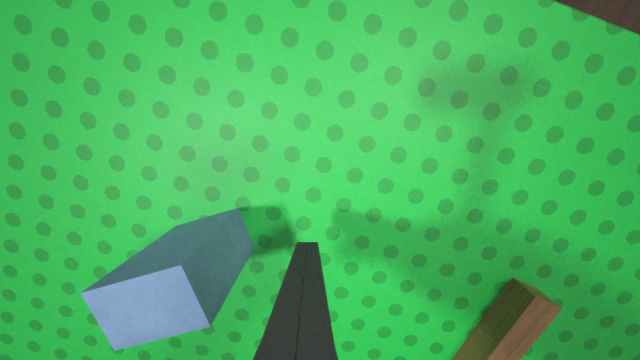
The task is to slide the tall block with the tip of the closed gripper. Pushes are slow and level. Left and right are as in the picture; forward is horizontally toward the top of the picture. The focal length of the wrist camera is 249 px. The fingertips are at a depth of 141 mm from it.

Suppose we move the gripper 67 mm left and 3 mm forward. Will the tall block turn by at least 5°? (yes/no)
yes

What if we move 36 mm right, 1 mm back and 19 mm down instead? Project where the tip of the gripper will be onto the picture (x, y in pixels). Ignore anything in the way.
[366, 235]

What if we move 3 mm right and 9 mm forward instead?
[313, 233]
